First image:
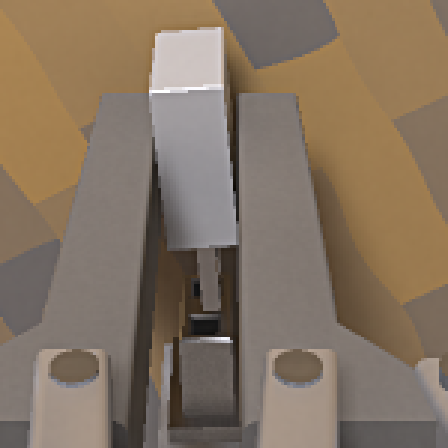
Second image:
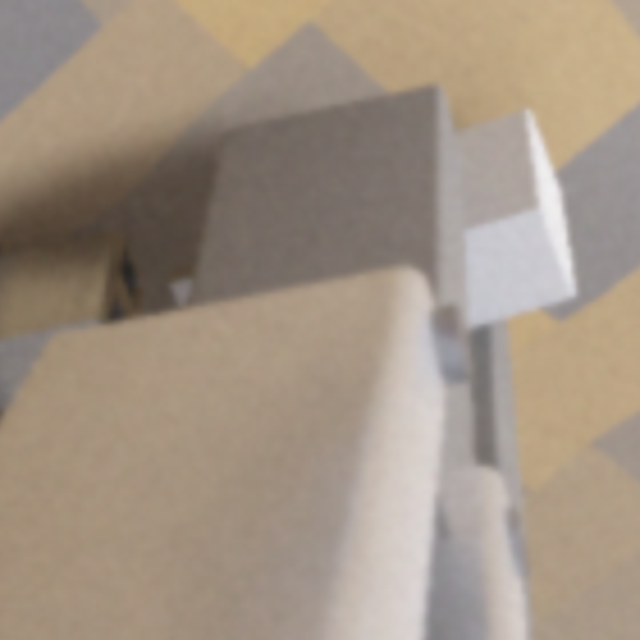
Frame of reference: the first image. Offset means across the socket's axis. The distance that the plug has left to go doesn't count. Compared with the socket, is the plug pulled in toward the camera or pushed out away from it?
Pulled in
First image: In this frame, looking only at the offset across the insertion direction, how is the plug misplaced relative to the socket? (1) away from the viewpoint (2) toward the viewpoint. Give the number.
2
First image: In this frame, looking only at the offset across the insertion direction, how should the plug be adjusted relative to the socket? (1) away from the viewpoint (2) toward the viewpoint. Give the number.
1
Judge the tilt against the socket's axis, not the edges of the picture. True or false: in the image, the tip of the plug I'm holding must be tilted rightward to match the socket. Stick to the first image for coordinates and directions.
False
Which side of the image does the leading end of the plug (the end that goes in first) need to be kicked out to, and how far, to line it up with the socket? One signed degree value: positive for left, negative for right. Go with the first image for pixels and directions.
3°
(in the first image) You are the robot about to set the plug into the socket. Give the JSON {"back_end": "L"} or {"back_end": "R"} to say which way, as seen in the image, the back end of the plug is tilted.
{"back_end": "L"}
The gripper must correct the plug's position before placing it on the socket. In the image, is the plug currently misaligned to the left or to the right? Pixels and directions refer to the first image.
To the right
